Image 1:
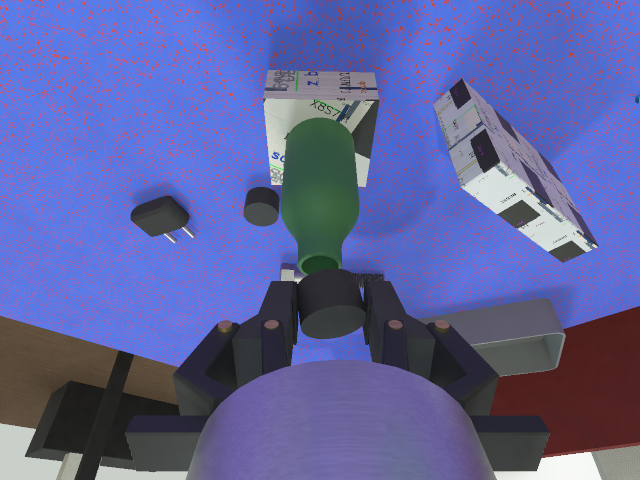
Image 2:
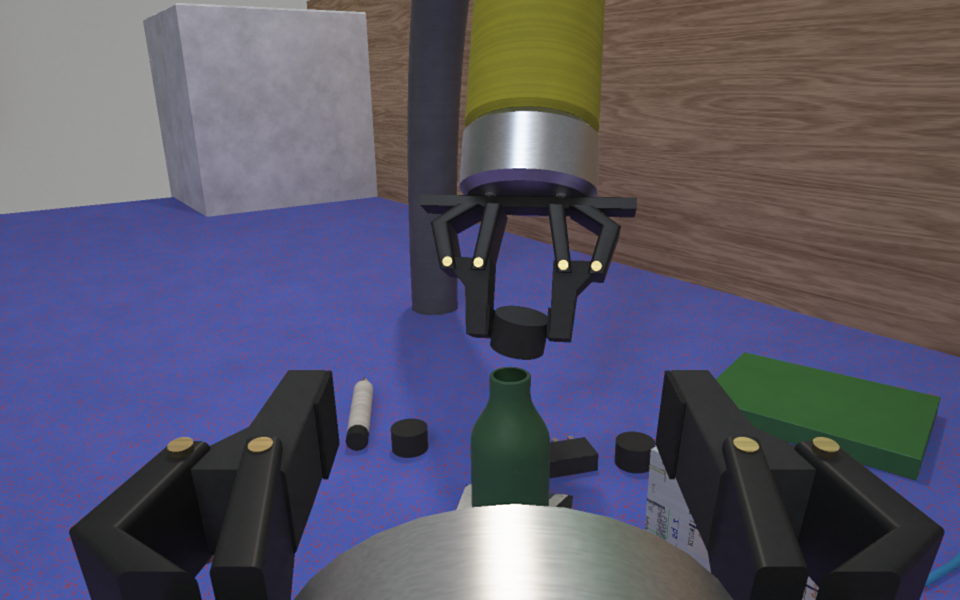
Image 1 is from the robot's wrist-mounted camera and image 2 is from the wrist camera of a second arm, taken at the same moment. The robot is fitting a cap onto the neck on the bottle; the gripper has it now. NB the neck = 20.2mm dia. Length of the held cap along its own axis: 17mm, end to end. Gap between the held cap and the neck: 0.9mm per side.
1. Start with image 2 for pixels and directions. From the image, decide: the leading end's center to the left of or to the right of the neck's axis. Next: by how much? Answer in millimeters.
3.2 mm right
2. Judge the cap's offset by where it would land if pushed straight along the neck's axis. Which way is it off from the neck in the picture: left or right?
Right
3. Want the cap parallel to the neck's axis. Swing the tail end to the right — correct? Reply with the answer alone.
no
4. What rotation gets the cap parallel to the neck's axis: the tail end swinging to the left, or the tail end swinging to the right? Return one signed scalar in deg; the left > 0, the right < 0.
+9
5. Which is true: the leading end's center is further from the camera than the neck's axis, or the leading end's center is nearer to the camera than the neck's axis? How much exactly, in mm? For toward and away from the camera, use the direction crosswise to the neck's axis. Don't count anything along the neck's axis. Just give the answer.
3.0 mm further
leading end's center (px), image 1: (326, 286)
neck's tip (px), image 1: (319, 266)
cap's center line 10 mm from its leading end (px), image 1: (330, 307)
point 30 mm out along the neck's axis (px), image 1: (319, 328)
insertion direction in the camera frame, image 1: [0.00, -0.78, 0.63]
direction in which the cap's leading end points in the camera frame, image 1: [-0.16, -0.75, 0.64]
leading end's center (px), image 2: (516, 348)
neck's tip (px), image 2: (510, 374)
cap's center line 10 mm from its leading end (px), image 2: (520, 329)
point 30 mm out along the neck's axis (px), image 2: (510, 316)
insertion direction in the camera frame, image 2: [0.02, 0.95, 0.31]
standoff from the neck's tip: 12.7 mm
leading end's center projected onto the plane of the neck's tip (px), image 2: (516, 372)
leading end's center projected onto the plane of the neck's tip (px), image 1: (326, 262)
